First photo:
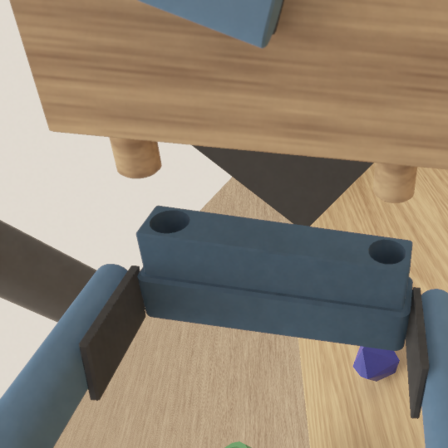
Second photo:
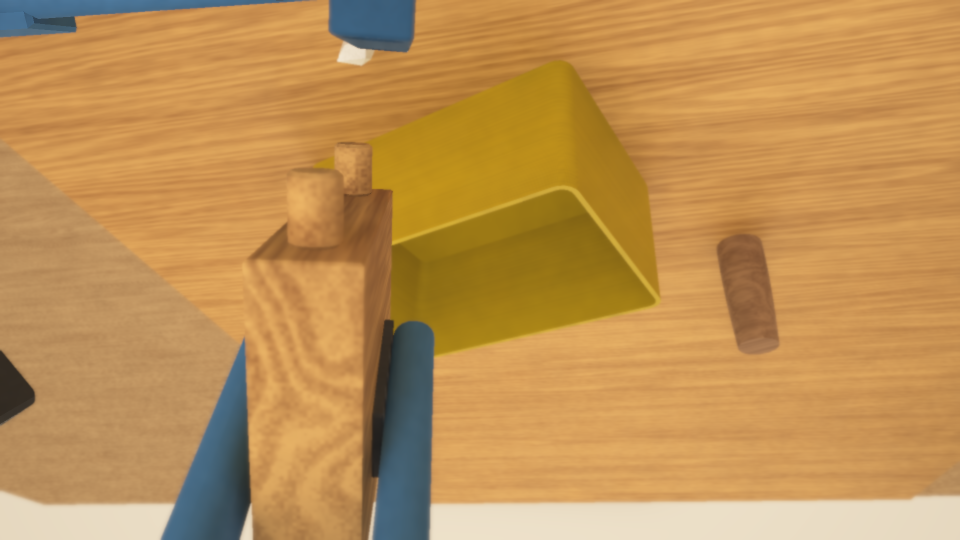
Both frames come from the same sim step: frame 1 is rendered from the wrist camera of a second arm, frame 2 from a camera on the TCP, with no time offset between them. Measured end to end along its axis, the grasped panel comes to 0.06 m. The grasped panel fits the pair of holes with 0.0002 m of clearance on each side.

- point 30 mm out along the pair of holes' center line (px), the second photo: (372, 226)
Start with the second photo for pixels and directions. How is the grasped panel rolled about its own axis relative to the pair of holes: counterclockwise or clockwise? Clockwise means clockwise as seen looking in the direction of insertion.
counterclockwise
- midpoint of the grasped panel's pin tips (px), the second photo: (338, 154)
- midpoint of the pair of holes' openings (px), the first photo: (278, 236)
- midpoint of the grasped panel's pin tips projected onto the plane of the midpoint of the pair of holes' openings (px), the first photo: (270, 255)
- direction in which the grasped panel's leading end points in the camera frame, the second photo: [0.05, -0.97, -0.25]
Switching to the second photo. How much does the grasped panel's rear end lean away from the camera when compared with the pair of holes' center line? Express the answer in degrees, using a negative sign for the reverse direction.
-1
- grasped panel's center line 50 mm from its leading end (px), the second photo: (338, 424)
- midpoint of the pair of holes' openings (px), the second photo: (378, 45)
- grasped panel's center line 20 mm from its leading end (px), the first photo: (261, 77)
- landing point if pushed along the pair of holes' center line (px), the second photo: (340, 42)
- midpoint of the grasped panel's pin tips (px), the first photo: (267, 181)
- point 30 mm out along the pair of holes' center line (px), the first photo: (275, 107)
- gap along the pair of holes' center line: 18 mm
